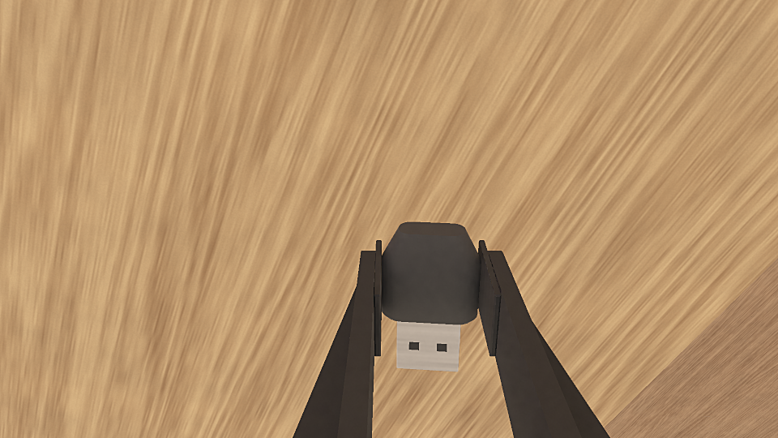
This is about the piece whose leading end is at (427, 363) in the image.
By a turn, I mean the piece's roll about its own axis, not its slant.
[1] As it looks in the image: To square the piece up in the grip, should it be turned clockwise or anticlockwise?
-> anticlockwise
